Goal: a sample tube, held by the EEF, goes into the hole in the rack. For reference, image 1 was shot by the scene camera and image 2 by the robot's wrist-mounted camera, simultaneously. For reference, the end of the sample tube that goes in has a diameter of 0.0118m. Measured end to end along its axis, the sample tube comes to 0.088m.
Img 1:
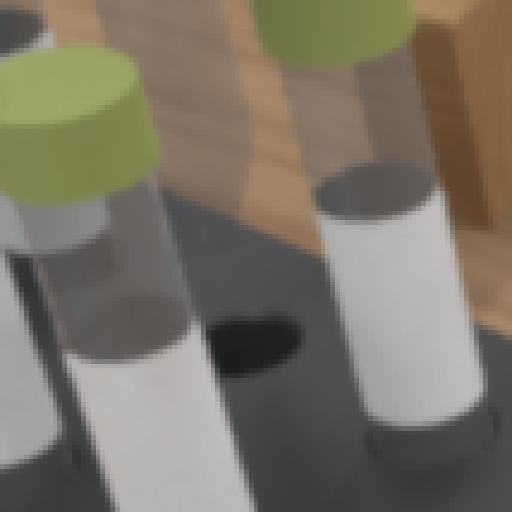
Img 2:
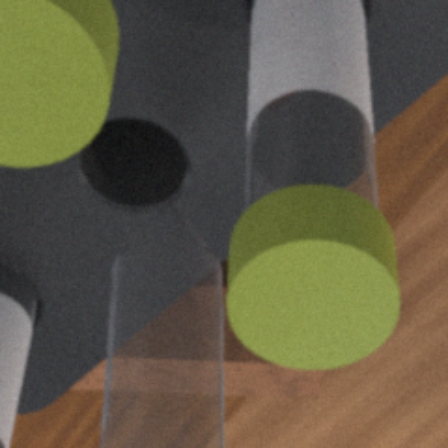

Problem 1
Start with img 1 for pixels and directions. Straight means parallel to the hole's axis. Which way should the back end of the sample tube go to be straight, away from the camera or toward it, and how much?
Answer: Toward the camera, 3 degrees.
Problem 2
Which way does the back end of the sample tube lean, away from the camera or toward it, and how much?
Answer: Away from the camera, 3 degrees.
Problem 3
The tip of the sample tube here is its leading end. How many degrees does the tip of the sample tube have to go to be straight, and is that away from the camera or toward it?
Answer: 3°, away from the camera
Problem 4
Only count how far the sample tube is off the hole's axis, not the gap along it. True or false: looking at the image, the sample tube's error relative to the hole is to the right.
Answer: True
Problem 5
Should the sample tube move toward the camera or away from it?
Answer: toward
